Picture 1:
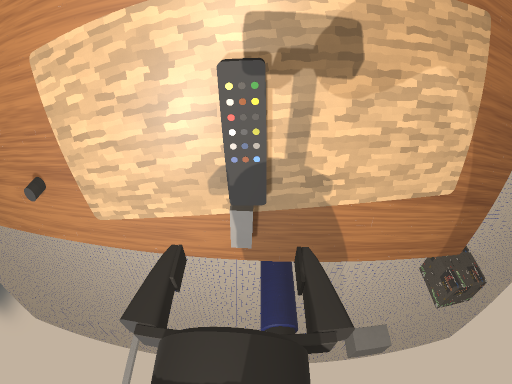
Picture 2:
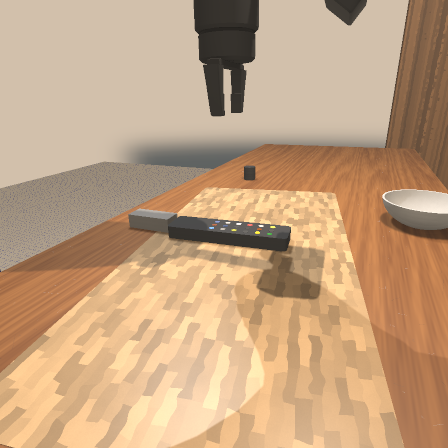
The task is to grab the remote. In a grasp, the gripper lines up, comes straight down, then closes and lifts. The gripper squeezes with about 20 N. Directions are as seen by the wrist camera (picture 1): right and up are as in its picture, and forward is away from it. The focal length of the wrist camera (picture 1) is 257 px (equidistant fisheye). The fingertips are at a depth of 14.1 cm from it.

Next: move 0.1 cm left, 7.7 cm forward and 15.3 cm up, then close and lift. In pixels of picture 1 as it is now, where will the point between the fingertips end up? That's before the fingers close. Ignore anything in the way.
[244, 63]

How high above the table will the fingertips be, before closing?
1.1 cm

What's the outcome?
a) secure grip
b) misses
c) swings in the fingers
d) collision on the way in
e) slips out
a

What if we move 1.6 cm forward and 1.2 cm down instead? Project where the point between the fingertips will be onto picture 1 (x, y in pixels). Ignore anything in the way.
[241, 265]

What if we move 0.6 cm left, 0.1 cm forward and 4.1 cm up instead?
[228, 180]

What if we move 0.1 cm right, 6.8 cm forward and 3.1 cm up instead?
[245, 197]

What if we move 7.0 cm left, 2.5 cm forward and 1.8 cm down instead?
[143, 265]

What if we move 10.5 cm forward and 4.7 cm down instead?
[246, 274]

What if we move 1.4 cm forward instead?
[240, 248]

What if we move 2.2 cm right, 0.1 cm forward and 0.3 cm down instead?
[278, 258]

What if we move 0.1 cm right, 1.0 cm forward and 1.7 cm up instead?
[242, 221]
